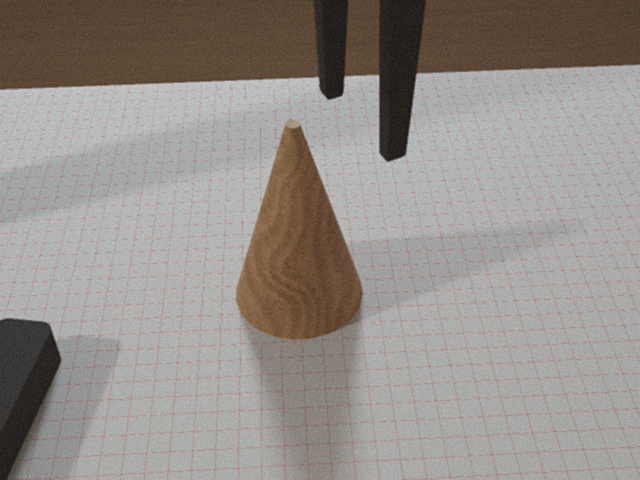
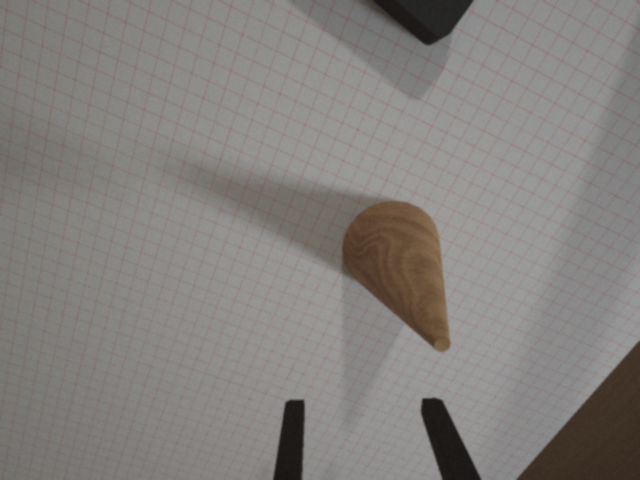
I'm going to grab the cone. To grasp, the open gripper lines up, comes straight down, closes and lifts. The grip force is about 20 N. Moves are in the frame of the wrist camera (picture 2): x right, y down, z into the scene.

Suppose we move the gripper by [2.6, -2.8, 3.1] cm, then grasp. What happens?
It's held firmly, and lifts cleanly.
